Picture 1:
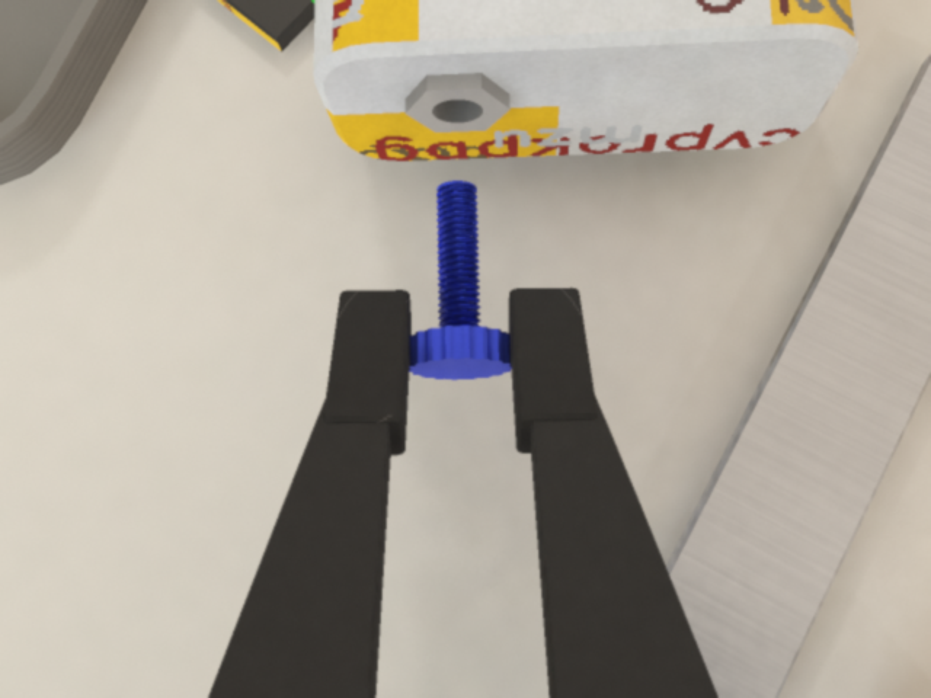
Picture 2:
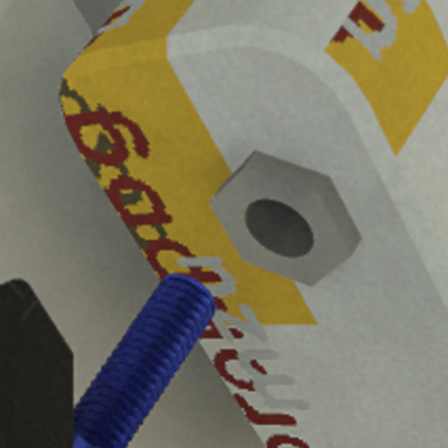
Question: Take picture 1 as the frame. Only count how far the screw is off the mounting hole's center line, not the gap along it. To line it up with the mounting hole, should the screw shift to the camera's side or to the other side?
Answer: the camera's side
